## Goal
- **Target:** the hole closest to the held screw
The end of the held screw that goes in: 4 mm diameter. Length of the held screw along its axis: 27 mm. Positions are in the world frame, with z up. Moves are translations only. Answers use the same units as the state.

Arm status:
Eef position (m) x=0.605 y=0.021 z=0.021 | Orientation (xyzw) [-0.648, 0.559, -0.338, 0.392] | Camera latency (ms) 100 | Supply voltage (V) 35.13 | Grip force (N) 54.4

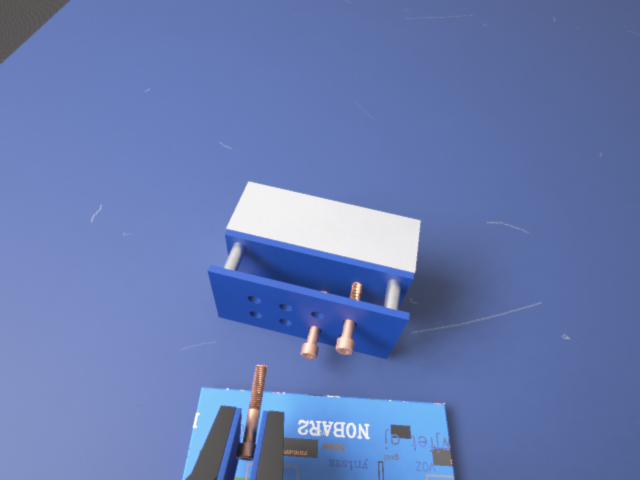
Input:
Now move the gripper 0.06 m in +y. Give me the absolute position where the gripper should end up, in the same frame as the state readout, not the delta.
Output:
x=0.605 y=0.081 z=0.021
